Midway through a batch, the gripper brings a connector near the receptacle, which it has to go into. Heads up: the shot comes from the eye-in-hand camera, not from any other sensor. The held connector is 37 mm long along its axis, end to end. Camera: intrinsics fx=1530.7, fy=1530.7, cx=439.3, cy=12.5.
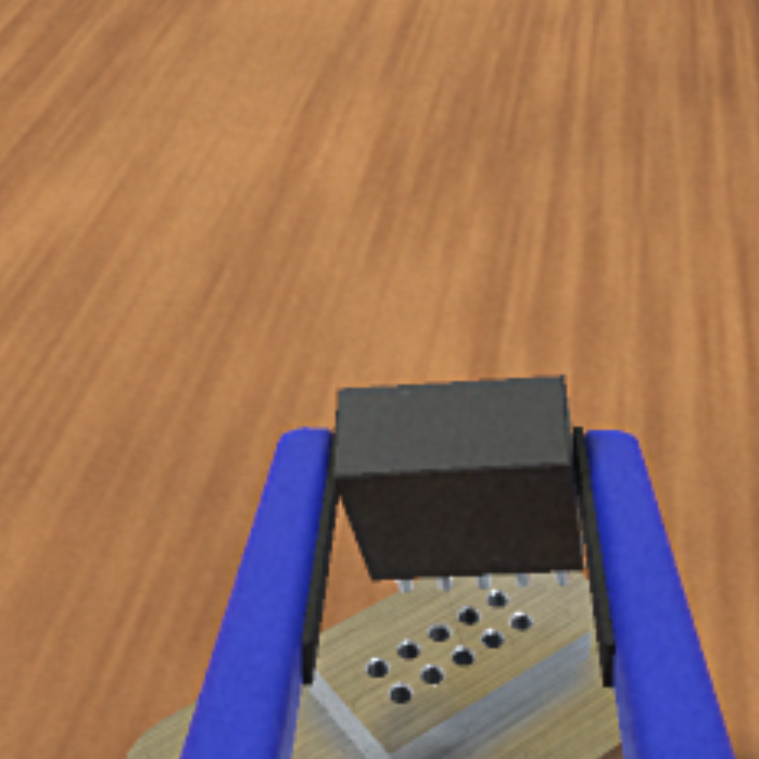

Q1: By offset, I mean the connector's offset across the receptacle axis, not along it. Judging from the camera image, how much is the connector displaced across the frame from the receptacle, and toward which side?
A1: 3.9 mm toward the right

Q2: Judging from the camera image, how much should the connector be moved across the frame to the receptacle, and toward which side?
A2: 3.9 mm toward the left

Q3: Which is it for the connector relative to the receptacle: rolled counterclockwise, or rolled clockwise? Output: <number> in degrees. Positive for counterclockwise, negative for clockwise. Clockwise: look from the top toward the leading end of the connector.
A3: -39

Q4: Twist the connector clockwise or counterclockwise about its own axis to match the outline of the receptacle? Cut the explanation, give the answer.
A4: counterclockwise

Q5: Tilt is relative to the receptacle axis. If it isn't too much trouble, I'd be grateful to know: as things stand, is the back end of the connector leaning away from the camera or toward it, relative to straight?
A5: Toward

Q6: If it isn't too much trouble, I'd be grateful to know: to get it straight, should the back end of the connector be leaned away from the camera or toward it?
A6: Away

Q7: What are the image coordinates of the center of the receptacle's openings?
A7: [451, 644]

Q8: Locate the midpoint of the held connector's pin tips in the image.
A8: [484, 562]

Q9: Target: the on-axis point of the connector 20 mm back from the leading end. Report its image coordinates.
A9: [466, 492]

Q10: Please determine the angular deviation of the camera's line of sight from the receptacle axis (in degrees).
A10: 44°

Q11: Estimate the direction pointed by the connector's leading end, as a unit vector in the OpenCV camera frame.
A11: [0.13, 0.68, 0.72]

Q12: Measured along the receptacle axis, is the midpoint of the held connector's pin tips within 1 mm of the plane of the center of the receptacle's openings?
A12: no

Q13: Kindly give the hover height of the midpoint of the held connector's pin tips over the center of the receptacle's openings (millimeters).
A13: 13.4 mm

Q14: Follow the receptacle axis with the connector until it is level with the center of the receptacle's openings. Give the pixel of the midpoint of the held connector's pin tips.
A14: [480, 640]

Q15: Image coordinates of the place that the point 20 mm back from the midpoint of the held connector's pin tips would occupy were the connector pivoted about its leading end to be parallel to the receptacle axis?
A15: [490, 438]
